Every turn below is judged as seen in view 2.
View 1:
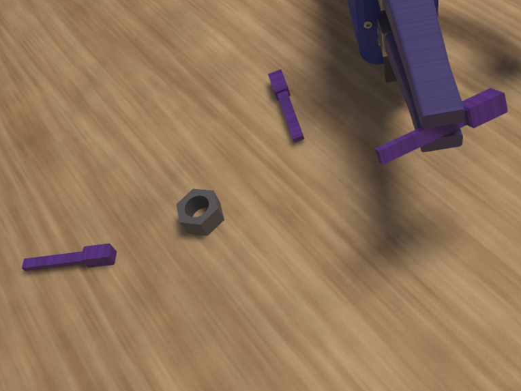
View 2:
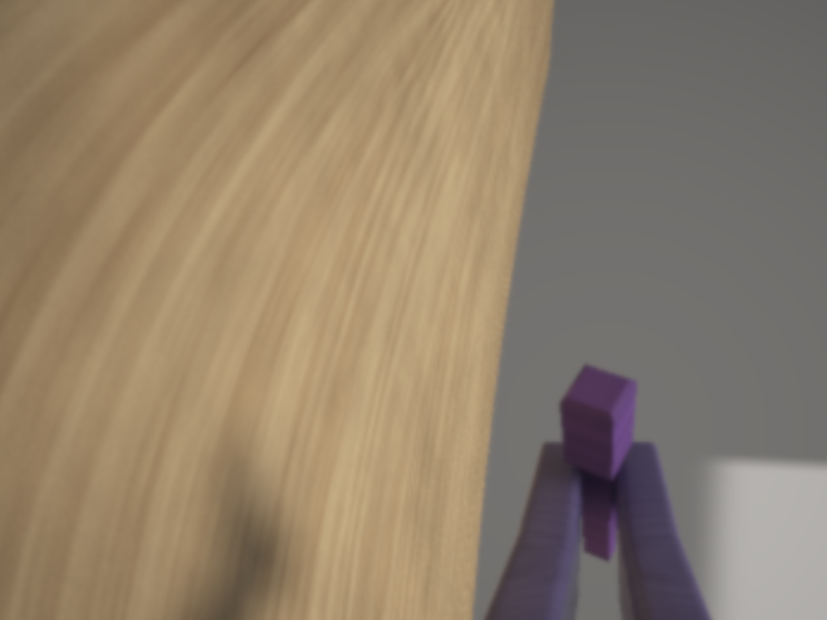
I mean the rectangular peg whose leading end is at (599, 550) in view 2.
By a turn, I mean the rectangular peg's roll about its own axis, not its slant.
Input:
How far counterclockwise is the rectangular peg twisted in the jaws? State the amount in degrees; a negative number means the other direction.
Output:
-24
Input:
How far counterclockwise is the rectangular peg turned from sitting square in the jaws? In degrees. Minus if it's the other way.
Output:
-24
